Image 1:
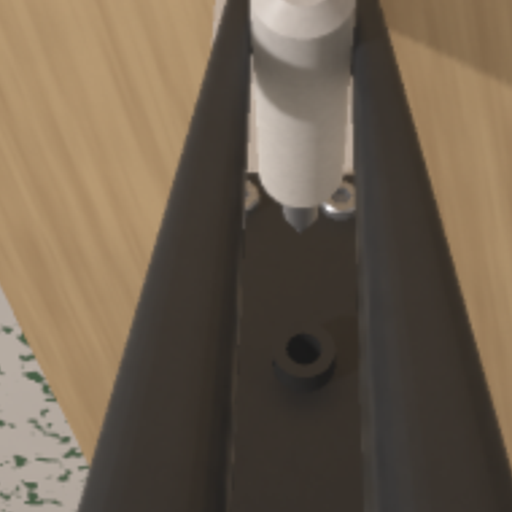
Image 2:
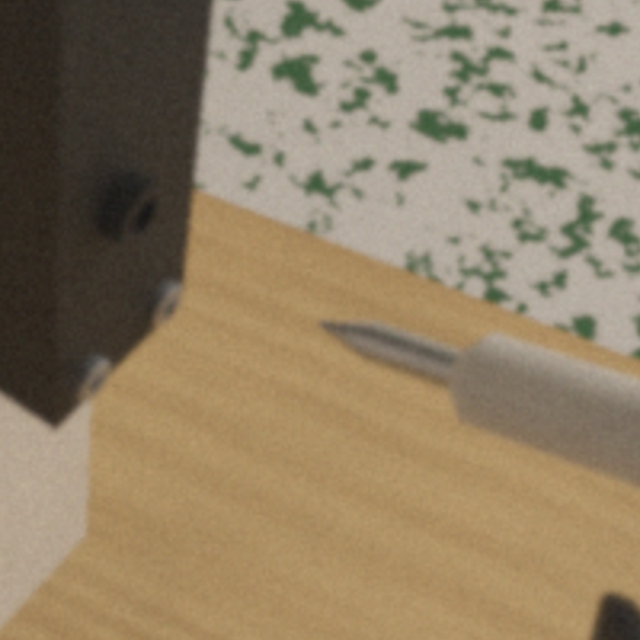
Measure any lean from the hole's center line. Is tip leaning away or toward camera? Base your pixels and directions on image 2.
away
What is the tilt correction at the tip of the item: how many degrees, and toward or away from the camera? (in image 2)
14° toward the camera
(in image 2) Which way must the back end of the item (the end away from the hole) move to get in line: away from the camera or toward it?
Away from the camera
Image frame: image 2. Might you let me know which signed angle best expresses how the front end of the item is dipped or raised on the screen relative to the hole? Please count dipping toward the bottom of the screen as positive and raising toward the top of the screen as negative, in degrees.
+10°
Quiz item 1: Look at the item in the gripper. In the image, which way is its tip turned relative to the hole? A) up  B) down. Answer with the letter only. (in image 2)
B
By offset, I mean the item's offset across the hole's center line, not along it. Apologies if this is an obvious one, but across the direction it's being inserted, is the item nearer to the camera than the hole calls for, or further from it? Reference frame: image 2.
further
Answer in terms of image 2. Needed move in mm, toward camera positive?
1.2 mm
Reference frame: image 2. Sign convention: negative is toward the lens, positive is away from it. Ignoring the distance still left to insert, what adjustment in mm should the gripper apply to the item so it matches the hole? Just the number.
-1.2
